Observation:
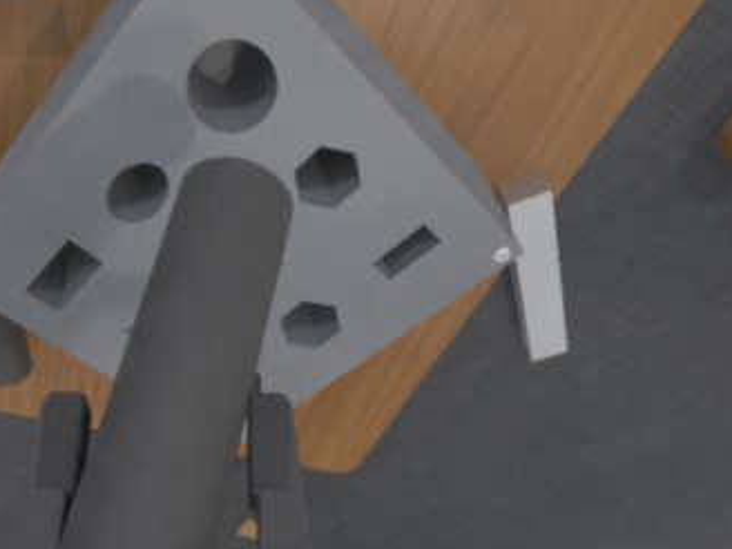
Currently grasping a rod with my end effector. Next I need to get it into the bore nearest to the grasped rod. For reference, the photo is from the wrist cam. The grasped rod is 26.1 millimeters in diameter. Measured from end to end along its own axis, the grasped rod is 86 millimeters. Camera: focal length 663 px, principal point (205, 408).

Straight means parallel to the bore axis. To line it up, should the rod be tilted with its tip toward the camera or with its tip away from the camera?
Tilt it 16° with its tip away from the camera.
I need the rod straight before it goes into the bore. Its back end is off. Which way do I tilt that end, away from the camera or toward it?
Toward the camera.
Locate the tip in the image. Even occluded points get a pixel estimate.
(235, 202)
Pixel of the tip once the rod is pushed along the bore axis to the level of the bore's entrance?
(231, 88)
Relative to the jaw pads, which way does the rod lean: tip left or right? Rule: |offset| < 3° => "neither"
Right
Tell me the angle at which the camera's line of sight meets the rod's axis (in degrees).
48°
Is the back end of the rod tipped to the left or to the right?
left
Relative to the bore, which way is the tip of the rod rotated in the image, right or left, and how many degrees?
Right, 14 degrees
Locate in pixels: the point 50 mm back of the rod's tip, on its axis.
(180, 396)
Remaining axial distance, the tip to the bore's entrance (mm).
61.5 mm
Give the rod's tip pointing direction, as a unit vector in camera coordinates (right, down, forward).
[0.23, -0.88, 0.42]
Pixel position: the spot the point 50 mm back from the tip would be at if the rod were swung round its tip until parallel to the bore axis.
(241, 356)
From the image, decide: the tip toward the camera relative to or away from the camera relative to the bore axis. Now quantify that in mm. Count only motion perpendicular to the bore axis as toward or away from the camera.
Toward, 0.1 mm
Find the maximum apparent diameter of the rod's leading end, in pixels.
116 px
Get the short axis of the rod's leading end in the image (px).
81 px
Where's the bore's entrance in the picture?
(231, 88)
